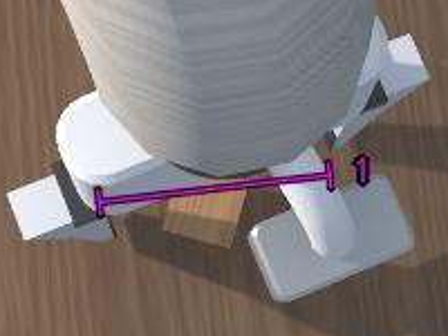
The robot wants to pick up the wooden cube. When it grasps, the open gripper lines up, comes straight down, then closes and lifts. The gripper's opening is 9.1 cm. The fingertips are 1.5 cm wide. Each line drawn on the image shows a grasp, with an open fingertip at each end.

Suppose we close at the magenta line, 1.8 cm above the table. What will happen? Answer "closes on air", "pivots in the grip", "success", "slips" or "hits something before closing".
success
